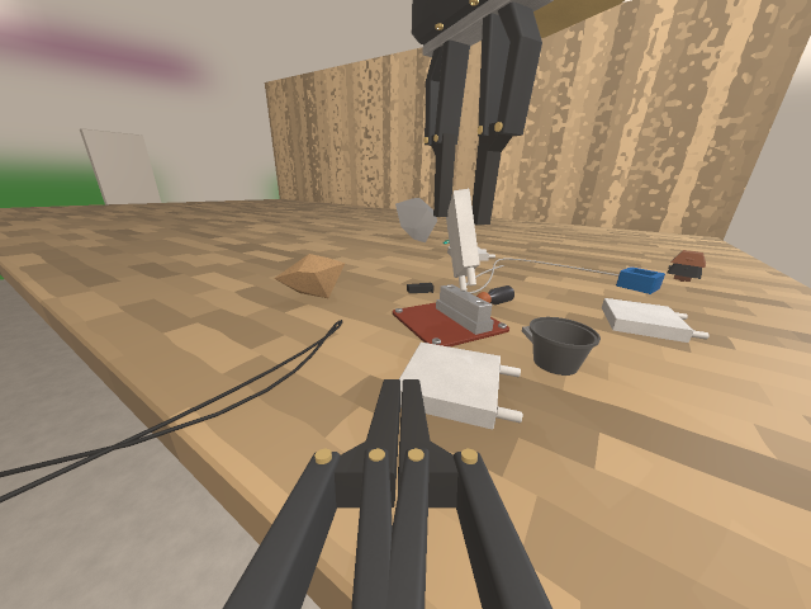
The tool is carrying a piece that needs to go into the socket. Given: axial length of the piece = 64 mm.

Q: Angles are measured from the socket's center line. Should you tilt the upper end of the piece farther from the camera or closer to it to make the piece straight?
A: closer
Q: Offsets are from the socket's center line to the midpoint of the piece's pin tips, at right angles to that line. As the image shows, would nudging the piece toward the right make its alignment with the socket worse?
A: Yes
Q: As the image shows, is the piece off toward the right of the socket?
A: Yes
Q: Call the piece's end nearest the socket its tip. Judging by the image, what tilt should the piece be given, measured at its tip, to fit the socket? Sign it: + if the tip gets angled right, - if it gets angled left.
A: -14°
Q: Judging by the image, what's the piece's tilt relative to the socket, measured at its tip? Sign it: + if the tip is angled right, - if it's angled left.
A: 14°
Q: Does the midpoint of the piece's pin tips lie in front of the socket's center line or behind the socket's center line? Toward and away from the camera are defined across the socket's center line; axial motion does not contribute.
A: in front
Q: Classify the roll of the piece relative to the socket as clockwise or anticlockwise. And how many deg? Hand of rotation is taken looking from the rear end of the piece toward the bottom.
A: 28° clockwise
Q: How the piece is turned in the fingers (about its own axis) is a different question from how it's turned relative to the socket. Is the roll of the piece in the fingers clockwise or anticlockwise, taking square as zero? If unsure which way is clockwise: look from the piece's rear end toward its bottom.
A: clockwise
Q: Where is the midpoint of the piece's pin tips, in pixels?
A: x=467, y=288
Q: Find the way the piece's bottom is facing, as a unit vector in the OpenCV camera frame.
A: [0.13, 0.99, -0.03]
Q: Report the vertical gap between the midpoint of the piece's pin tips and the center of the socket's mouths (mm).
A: 11
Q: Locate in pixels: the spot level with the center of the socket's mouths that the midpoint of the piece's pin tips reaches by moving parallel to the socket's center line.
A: x=466, y=302
